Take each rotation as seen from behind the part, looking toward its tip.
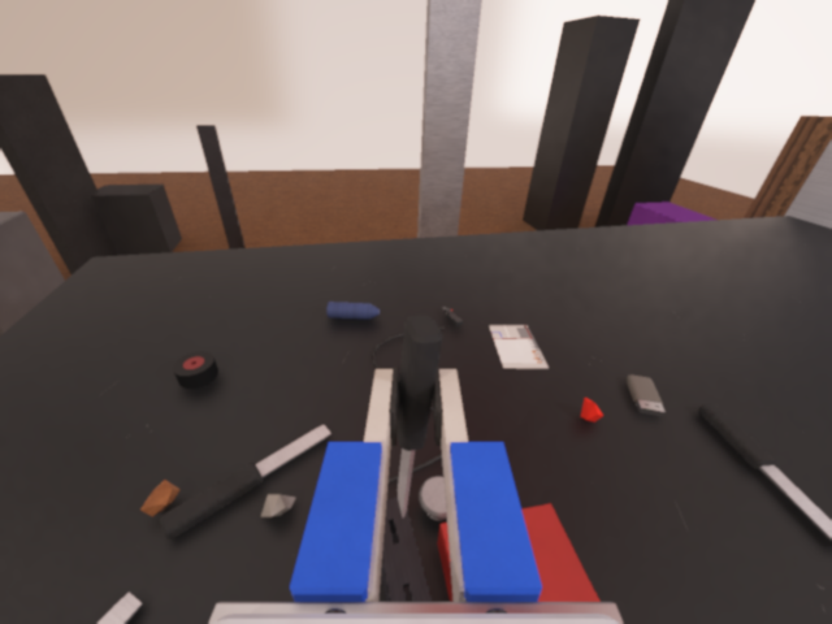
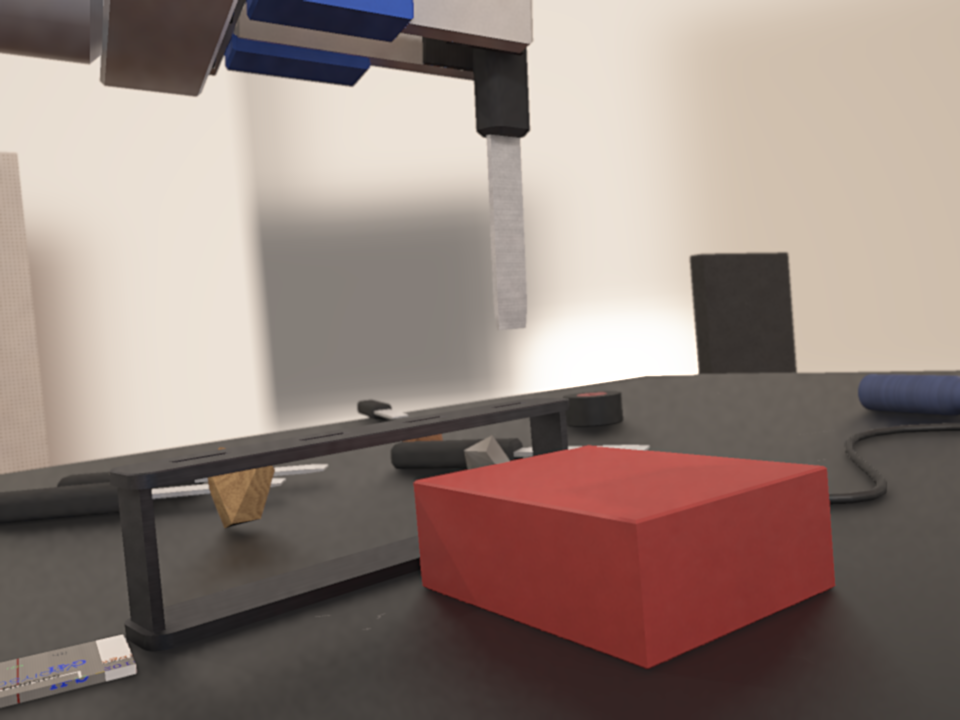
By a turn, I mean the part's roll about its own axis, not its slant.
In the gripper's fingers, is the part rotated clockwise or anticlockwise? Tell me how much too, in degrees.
anticlockwise, 16 degrees

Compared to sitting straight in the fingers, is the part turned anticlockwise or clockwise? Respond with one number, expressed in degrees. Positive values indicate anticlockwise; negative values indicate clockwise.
16
